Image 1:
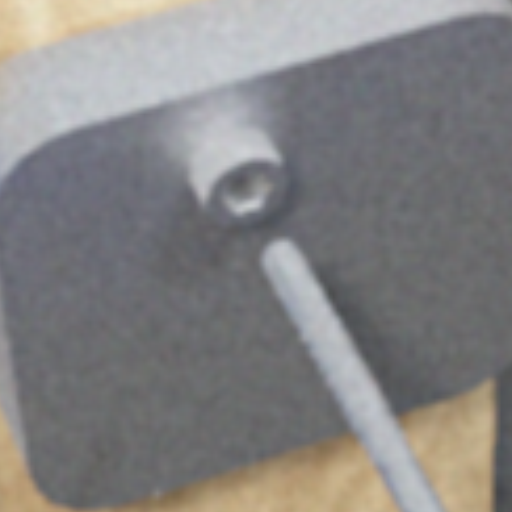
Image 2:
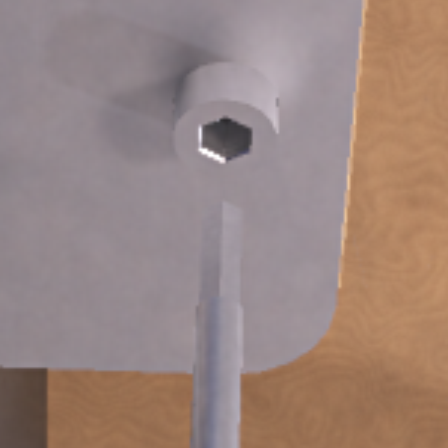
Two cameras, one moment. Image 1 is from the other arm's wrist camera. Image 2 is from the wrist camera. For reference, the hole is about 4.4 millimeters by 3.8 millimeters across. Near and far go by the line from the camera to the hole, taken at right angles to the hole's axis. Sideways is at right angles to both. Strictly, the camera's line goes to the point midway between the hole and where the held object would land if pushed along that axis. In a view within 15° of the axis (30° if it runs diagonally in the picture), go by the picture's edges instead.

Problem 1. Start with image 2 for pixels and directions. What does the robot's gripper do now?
It's lined up and straight, so guide it straight in.
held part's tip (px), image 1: (277, 253)
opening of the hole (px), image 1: (247, 191)
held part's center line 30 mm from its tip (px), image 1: (409, 486)
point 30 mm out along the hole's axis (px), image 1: (373, 414)
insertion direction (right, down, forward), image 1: [-0.35, -0.67, 0.66]
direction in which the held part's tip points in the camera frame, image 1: [-0.35, -0.67, 0.66]
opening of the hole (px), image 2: (225, 139)
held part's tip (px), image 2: (222, 215)
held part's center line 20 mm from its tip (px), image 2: (215, 414)
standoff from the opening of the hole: 9 mm
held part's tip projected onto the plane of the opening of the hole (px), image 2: (225, 136)
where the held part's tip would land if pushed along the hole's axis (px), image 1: (243, 192)
